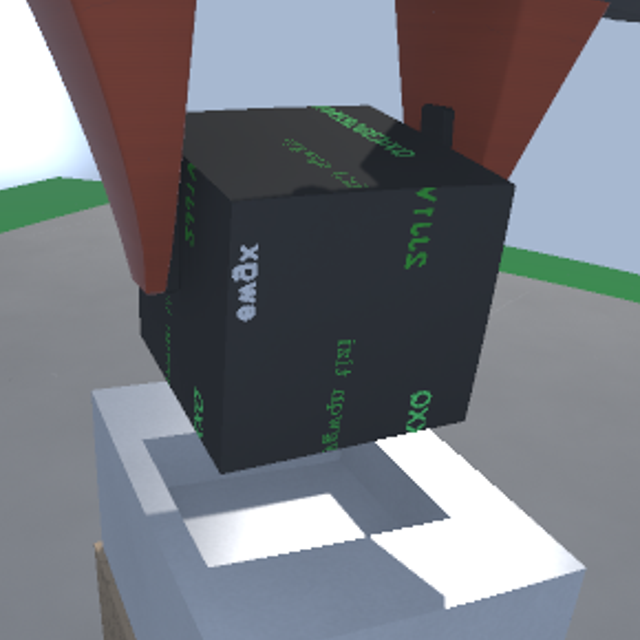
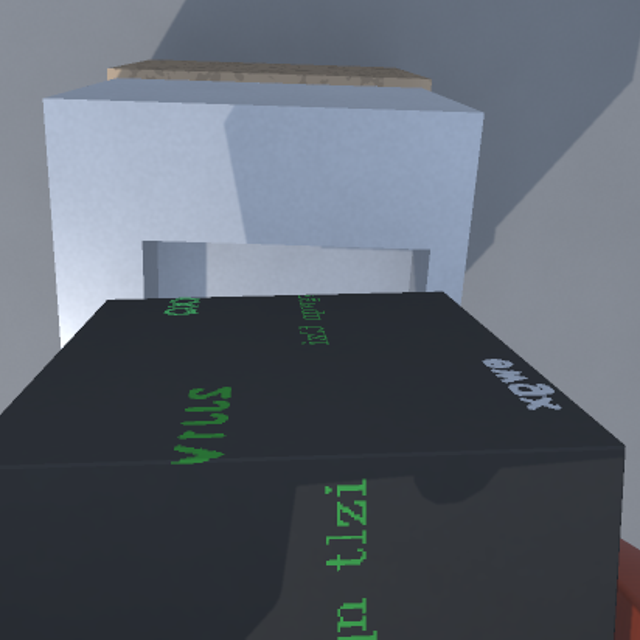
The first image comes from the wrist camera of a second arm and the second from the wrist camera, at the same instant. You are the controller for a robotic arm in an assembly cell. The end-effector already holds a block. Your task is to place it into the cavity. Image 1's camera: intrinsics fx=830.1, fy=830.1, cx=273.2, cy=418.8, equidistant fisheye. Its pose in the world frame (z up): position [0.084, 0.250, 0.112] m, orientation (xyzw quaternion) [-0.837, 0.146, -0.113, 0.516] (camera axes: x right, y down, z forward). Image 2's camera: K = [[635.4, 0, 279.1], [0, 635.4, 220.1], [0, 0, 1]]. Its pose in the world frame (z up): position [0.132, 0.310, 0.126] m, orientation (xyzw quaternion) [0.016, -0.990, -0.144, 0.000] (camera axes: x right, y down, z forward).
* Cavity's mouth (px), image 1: [287, 477]
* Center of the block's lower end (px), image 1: [293, 375]
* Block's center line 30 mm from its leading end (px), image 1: [311, 189]
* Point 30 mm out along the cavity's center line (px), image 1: [296, 300]
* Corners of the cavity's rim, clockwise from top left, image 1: [142, 439], [344, 411], [452, 518], [208, 567]
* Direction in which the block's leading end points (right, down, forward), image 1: [-0.07, 0.81, 0.58]
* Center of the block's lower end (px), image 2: [279, 453]
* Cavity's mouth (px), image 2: [281, 373]
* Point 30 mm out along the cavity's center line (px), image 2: [281, 529]
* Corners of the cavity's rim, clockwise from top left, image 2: [142, 240], [430, 249], [405, 490], [149, 483]
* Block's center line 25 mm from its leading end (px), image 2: [289, 611]
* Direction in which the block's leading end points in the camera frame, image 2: [-0.03, -0.13, 0.99]
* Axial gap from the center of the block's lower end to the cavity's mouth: 17.8 mm
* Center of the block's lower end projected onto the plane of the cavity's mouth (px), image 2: [279, 374]
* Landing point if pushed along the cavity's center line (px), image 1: [288, 476]

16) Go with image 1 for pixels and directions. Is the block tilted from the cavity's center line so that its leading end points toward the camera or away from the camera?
Away

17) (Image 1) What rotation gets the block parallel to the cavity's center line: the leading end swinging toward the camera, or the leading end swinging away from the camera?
Toward

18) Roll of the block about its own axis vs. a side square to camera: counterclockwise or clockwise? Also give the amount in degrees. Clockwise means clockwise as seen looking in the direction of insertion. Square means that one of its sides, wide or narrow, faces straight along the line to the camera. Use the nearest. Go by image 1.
Counterclockwise, 27 degrees

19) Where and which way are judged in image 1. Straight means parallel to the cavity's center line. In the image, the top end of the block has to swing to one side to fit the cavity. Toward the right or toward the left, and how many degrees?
Toward the left, 2°

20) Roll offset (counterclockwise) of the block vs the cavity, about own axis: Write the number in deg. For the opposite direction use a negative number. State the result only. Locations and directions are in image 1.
+3

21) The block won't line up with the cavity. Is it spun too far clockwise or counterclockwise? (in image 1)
It's spun 3° too far counterclockwise.

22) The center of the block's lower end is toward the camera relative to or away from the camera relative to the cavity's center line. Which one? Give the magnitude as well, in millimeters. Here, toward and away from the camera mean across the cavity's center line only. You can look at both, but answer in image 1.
Away, 0.3 mm
